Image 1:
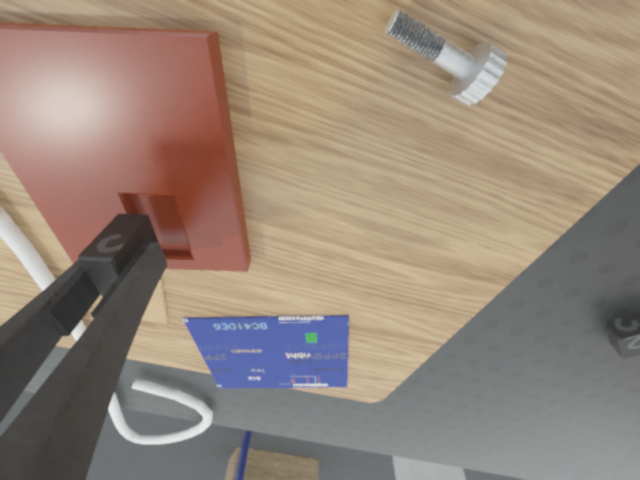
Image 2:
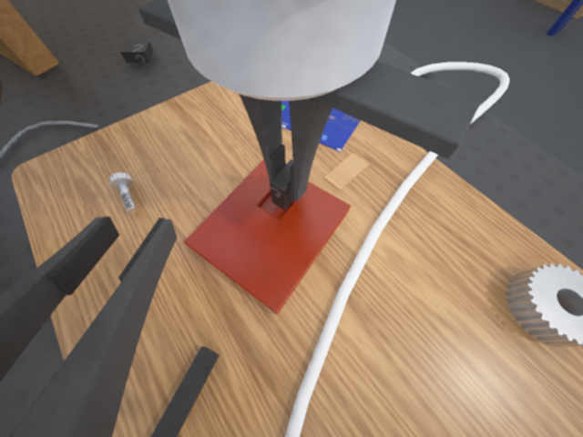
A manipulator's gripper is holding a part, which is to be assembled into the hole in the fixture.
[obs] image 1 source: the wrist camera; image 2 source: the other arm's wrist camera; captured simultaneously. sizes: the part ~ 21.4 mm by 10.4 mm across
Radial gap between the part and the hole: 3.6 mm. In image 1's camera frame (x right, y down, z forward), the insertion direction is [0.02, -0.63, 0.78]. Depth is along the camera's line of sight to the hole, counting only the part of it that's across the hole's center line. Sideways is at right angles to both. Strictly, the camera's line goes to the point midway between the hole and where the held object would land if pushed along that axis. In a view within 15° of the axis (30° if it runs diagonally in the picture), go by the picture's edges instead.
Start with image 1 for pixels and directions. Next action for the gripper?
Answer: Move the part 4.2 mm closer to the camera. Then push it straight in.
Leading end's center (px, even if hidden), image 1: x=144, y=236
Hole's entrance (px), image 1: x=159, y=229
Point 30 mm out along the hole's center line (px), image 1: x=116, y=288
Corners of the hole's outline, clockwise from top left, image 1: x=121, y=195, x=172, y=196, x=191, y=258, x=147, y=256
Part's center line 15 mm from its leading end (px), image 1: x=123, y=264
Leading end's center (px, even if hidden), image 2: x=288, y=196
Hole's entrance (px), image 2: x=281, y=196
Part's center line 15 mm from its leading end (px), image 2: x=287, y=182
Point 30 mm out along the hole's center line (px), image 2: x=279, y=168
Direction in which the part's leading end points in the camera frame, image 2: [0.01, 0.46, 0.89]
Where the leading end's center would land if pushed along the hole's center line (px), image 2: x=288, y=198
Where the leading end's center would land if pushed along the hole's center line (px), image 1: x=148, y=232
